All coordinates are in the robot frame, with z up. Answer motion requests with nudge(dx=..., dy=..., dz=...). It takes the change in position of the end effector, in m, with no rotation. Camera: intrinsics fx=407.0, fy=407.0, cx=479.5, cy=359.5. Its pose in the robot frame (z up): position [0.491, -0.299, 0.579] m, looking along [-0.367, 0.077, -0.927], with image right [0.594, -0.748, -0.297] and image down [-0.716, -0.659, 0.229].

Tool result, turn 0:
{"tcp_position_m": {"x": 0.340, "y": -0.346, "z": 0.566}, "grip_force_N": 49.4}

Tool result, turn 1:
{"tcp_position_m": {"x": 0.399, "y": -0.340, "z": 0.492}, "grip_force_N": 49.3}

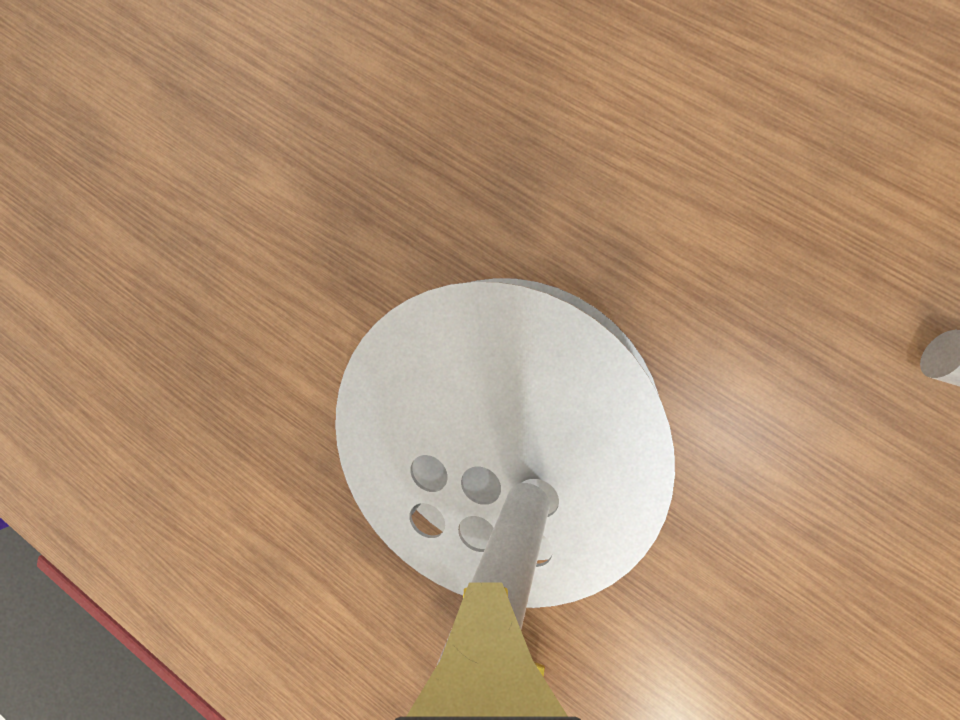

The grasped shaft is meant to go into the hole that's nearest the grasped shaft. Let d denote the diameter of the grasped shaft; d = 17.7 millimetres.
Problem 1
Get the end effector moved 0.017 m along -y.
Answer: nudge(dx=0.000, dy=-0.017, dz=0.000)
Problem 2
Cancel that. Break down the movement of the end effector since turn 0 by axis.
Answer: {"x": 0.059, "y": 0.006, "z": -0.074}
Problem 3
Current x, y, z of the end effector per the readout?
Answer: {"x": 0.399, "y": -0.340, "z": 0.492}
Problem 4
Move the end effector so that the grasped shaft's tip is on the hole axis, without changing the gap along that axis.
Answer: nudge(dx=0.001, dy=-0.003, dz=0.000)
